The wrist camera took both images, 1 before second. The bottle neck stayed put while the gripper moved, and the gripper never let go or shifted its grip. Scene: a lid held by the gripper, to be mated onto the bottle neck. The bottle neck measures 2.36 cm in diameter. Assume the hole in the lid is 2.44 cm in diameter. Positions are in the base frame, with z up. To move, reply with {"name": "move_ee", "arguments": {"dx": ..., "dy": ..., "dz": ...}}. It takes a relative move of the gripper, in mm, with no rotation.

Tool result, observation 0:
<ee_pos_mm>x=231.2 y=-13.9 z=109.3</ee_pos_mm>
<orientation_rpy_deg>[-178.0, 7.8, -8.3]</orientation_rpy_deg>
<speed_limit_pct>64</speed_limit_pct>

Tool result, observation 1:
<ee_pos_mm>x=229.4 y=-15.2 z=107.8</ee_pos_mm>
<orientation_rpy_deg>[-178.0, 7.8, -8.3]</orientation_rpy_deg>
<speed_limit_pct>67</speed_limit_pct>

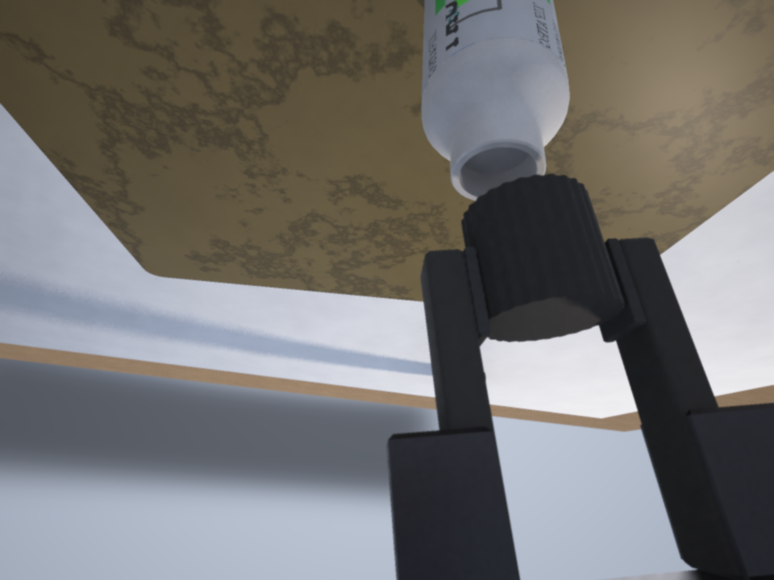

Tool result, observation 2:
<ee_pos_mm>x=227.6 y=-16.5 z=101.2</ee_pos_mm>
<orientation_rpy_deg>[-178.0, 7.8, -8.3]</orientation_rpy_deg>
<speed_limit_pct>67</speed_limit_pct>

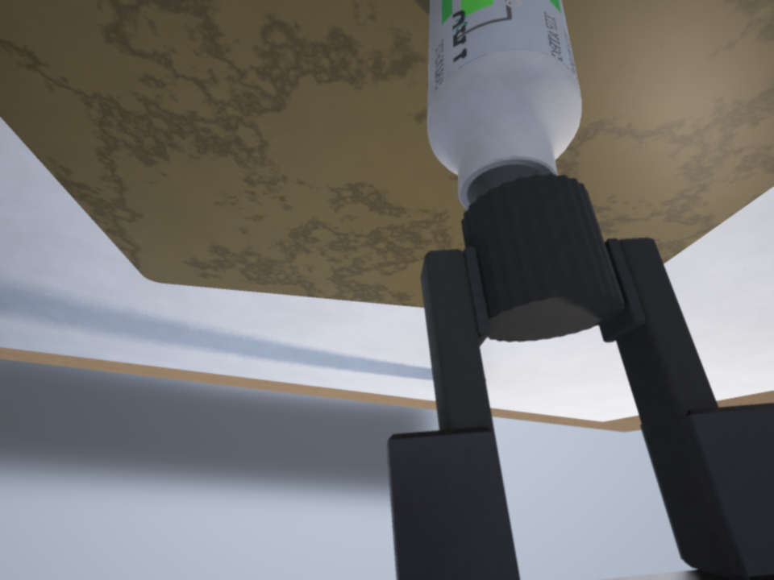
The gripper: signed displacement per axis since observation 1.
x=-1.8 y=-1.3 z=-6.6
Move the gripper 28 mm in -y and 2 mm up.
{"name": "move_ee", "arguments": {"dx": 0.0, "dy": -28.0, "dz": 2.0}}
